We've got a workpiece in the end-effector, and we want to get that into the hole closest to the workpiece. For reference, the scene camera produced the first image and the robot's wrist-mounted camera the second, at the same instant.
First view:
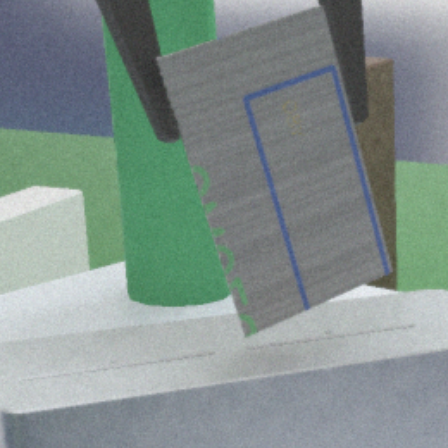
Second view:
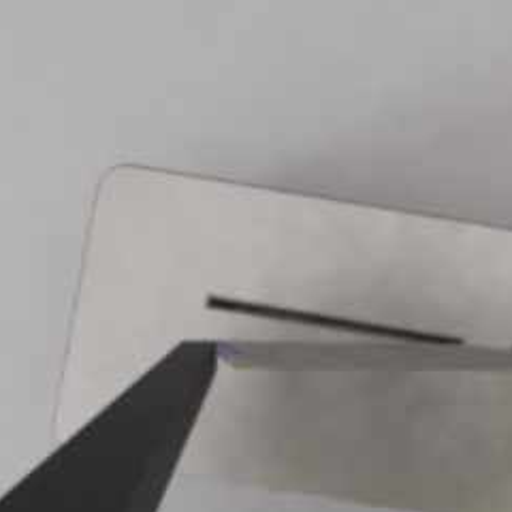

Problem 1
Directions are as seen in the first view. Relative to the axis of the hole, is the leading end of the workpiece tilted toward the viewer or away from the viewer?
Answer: away
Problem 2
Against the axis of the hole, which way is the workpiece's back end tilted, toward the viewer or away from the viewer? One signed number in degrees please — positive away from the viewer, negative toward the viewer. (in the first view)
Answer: -5
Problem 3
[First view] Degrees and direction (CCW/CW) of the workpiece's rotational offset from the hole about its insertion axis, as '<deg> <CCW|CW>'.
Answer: 9 CCW
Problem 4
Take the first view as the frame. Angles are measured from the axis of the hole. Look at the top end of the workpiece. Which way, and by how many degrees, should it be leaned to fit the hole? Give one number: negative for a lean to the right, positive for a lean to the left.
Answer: -13°
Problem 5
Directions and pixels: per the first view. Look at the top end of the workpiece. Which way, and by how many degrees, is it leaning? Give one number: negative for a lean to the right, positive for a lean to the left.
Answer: +13°
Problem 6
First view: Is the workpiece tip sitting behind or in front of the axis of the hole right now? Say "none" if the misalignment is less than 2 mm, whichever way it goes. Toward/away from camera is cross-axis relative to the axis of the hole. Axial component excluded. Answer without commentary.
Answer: behind
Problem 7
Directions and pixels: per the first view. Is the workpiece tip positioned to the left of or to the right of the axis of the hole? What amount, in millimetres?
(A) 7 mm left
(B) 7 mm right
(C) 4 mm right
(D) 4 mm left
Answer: D
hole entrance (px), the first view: (333, 336)
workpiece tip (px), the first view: (321, 303)
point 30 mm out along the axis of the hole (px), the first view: (330, 242)
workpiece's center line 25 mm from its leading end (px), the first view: (299, 228)
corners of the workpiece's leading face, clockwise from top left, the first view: (248, 335), (387, 272), (389, 273), (250, 336)
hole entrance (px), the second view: (336, 322)
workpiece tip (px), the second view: (338, 344)
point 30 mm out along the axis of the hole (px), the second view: (325, 316)
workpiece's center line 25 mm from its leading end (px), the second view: (364, 349)
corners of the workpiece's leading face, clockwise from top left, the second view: (210, 340), (459, 344), (459, 348), (210, 344)
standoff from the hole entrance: 10 mm
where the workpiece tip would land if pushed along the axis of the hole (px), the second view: (341, 345)
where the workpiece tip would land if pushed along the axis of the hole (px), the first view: (322, 333)
